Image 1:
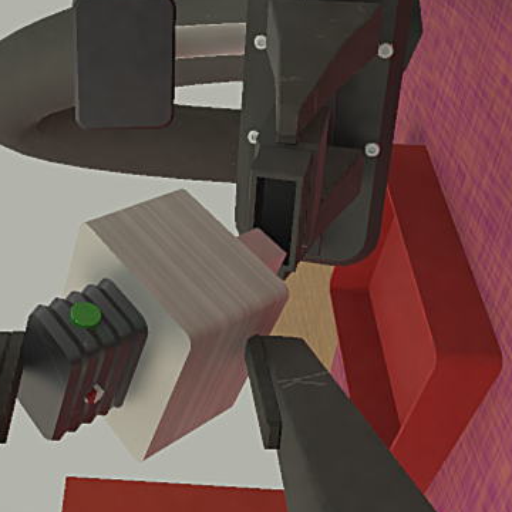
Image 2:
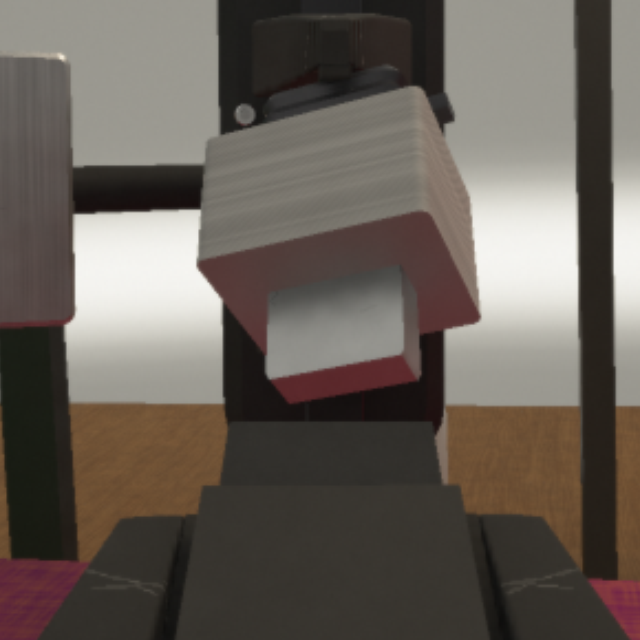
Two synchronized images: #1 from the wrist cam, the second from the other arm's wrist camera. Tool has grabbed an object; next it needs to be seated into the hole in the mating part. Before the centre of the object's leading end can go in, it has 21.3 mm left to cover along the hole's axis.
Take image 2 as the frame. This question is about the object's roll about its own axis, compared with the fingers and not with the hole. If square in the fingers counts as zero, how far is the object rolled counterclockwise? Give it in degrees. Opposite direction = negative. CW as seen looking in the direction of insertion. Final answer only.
-20

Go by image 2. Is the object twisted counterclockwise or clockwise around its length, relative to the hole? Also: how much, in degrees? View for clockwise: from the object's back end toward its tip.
clockwise, 20 deg

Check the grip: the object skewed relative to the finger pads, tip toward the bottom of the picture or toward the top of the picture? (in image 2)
down

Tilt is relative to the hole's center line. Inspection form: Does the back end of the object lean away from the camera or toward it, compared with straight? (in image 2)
The back end leans 32° toward the camera.

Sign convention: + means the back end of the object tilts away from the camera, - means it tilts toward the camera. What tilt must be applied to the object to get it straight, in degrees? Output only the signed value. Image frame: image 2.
+32

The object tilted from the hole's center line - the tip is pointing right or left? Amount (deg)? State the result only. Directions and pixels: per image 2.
left, 1 deg

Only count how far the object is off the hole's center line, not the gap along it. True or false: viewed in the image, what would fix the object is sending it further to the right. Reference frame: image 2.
False

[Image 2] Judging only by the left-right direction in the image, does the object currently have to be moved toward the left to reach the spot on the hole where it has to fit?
Yes

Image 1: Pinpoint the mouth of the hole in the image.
[273, 222]

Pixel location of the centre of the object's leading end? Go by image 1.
[257, 275]

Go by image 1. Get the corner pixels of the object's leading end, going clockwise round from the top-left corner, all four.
[259, 229], [286, 253], [254, 319], [230, 294]

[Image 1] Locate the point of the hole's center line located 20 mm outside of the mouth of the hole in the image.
[258, 264]

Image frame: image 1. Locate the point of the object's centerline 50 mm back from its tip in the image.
[45, 376]

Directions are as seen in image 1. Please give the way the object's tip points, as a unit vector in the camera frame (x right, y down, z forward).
[0.78, -0.24, 0.58]

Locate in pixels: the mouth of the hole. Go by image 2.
[330, 462]

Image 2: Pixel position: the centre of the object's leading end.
[343, 380]

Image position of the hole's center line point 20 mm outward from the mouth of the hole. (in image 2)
[330, 384]

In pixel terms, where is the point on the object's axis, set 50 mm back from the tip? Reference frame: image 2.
[341, 108]

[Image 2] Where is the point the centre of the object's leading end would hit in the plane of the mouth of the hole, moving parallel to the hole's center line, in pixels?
[346, 463]

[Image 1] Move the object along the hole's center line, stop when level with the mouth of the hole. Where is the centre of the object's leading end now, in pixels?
[272, 229]
